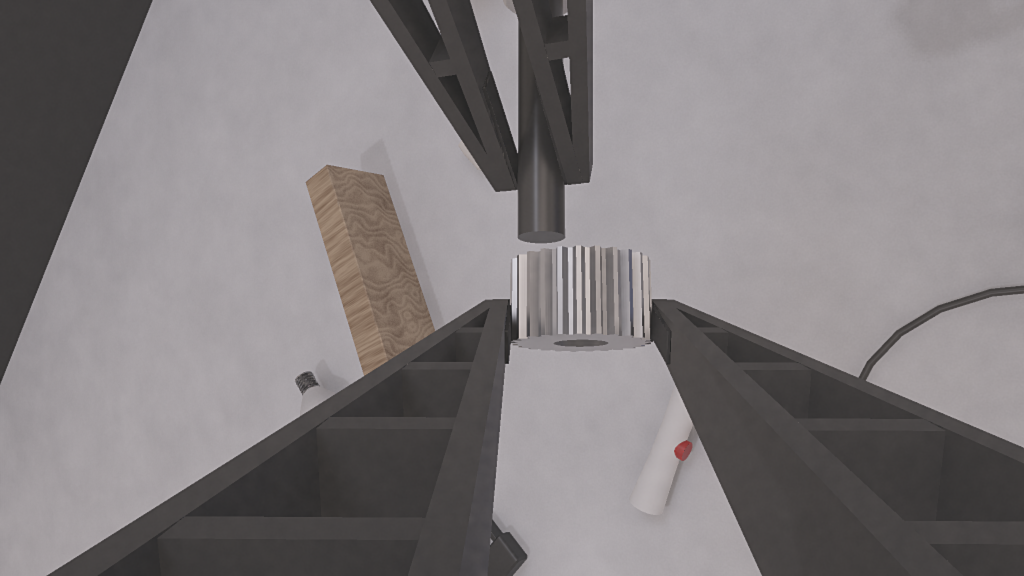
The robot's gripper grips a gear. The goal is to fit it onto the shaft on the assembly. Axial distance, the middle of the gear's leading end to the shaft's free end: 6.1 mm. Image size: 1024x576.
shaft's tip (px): (541, 237)
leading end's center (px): (579, 262)
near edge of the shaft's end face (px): (540, 231)
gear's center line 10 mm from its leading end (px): (580, 316)
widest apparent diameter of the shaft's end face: 47 px
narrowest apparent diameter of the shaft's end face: 12 px
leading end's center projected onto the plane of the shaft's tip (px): (579, 230)

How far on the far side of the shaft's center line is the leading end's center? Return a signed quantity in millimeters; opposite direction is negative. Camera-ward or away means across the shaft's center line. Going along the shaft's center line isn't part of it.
-4.7

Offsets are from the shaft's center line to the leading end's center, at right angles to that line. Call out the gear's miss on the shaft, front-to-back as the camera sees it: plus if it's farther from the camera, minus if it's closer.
-4.7 mm

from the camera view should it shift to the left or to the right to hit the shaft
to the left

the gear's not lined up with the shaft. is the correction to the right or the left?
to the left

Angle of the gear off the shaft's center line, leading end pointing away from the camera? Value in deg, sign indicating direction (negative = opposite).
0.0

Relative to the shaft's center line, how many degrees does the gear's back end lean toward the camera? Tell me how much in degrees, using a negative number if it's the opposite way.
0.0
